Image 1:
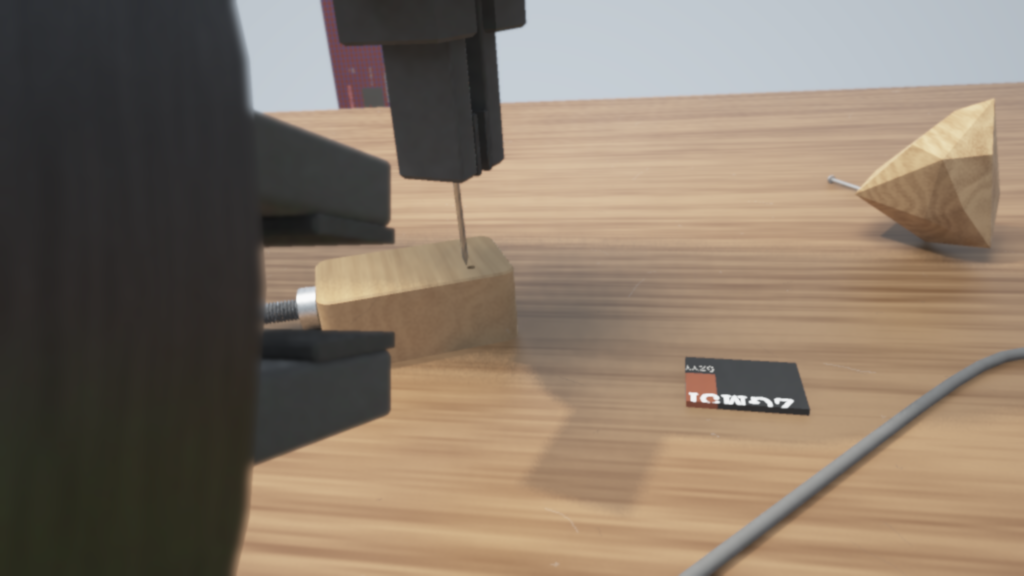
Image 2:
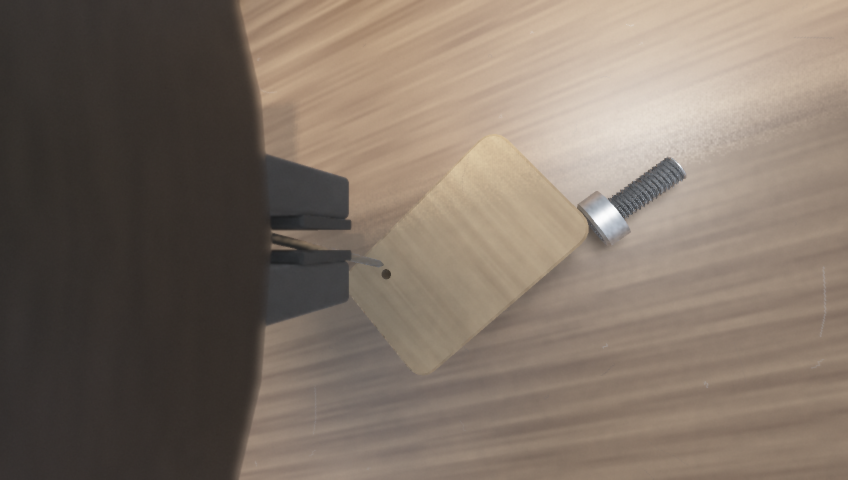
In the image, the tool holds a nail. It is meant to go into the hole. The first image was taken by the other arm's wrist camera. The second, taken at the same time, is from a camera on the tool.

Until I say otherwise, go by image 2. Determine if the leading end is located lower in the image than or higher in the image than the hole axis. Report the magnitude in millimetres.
3 mm higher
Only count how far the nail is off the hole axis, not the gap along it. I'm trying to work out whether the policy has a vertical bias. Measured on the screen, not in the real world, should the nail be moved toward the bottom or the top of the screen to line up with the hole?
Bottom
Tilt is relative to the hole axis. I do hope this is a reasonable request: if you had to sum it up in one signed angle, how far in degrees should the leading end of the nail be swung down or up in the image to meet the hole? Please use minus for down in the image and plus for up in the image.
+10°
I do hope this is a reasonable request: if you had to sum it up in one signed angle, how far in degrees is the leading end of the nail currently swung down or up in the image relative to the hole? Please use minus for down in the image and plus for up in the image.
-10°
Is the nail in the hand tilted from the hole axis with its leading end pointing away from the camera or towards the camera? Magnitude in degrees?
3° towards
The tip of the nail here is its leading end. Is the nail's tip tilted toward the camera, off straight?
Yes.
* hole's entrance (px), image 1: [471, 267]
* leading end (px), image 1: [466, 265]
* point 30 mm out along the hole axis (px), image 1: [462, 179]
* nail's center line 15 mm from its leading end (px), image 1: [461, 225]
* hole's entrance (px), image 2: [386, 274]
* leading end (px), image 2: [383, 264]
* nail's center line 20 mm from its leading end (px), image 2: [345, 255]
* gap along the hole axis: 2 mm
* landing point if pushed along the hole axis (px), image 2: [386, 264]
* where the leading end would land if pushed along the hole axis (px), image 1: [466, 270]
